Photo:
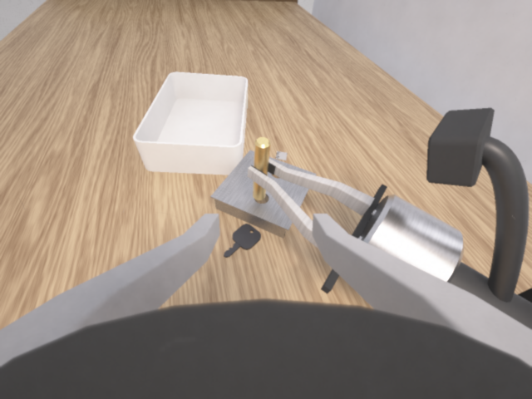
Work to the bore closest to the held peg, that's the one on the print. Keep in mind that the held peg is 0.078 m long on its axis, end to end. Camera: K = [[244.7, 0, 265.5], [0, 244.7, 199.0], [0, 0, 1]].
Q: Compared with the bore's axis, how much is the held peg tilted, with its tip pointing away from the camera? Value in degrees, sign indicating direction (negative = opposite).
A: 1.5
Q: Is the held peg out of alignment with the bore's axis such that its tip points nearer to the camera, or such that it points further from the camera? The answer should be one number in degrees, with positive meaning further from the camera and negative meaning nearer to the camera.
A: 1.5
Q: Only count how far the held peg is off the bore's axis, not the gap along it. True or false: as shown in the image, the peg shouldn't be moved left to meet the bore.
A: True
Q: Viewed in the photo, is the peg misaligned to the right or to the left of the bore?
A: Left
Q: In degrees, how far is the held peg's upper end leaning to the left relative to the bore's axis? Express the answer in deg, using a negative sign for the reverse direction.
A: 0.3
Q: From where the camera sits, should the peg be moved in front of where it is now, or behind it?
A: behind
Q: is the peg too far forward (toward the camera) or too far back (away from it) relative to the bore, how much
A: too far forward, 4.6 mm
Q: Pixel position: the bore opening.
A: (261, 198)
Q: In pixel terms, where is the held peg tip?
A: (259, 196)
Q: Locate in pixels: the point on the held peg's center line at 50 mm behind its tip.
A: (261, 163)
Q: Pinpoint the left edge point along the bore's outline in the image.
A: (254, 197)
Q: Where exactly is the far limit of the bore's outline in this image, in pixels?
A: (262, 192)
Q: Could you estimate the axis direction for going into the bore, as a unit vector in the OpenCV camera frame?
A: [-0.07, 0.64, 0.76]
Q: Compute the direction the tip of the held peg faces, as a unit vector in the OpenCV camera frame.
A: [-0.06, 0.62, 0.78]
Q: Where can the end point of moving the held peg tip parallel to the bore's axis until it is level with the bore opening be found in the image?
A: (258, 200)
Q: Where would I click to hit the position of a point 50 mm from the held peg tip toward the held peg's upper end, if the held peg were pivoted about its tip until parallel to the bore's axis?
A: (261, 162)
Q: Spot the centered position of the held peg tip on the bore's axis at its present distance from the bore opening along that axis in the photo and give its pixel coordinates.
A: (262, 193)
